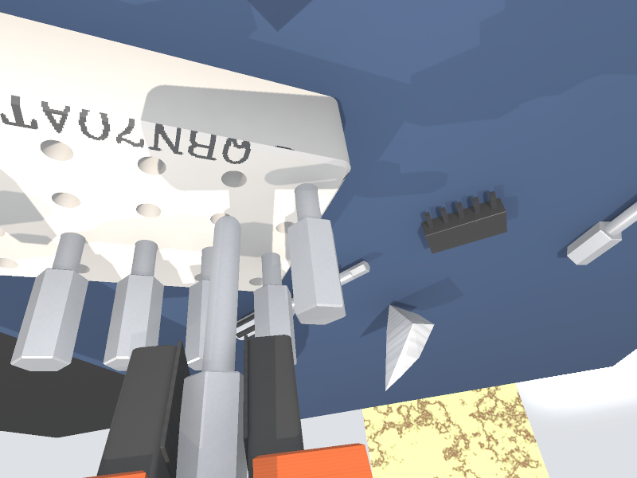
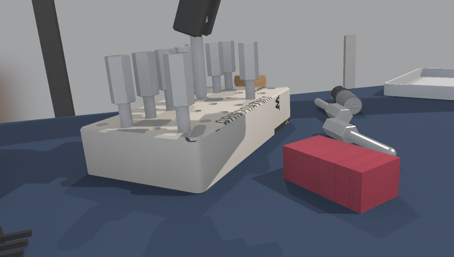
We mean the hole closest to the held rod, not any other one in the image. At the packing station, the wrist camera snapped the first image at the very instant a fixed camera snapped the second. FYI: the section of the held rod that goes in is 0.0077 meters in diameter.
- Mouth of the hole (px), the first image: [234, 179]
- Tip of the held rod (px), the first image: [228, 218]
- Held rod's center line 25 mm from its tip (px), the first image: [223, 294]
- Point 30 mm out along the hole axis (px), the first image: [234, 261]
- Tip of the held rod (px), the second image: [201, 99]
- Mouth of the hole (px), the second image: [205, 120]
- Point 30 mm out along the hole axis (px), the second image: [201, 73]
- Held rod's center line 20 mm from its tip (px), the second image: [198, 67]
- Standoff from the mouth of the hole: 14 mm
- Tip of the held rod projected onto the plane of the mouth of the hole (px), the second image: [203, 120]
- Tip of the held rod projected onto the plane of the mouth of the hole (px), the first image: [228, 183]

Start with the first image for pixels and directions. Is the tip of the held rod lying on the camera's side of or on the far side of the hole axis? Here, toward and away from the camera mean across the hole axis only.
Far side

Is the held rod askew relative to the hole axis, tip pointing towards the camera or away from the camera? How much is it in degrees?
1 degree towards

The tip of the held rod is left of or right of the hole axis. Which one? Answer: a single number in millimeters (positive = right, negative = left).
-2

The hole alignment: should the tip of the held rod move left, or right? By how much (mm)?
2 mm right
